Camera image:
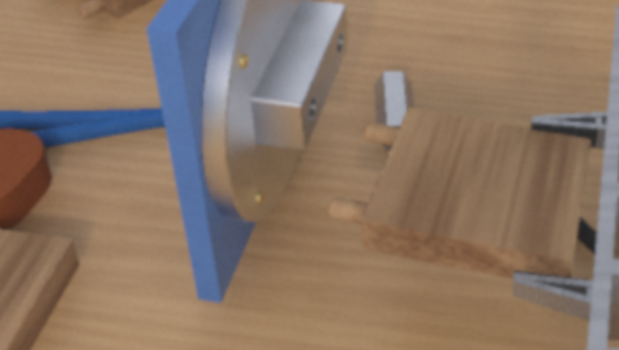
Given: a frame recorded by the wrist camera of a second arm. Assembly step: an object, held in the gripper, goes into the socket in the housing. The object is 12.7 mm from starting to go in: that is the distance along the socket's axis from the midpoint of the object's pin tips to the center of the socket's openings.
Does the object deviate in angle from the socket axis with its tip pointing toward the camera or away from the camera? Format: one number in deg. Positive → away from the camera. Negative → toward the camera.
3
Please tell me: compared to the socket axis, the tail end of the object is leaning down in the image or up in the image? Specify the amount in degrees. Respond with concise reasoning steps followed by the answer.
Tip at (349, 167)
50 mm back along its center line: (508, 196)
If it were straight, that would be at (510, 189)
The difference has a component of 7.0 px down in the image
At about 3.36 px/mm, that's 7.0 / 3.36 = 2.1 mm
Its tail end leans asin(2.1 / 50) = 2° that way, so its tip points up in the image
So: down, 2°
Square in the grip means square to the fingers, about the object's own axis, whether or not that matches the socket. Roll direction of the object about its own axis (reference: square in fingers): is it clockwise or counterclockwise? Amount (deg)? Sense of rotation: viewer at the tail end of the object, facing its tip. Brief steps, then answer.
Across its tip, its midline runs from (328, 214) to (368, 124)
Square in the fingers, that would run from (329, 222) to (367, 117)
So it's rolled about 11° clockwise
So: clockwise, 11°
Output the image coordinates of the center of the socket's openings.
(326, 73)
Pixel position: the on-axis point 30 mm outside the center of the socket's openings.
(419, 86)
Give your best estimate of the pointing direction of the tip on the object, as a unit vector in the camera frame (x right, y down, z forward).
[-0.98, -0.15, 0.15]
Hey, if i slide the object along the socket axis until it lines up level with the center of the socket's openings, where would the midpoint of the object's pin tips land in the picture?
(309, 161)
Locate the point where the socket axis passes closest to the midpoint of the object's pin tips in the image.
(365, 78)
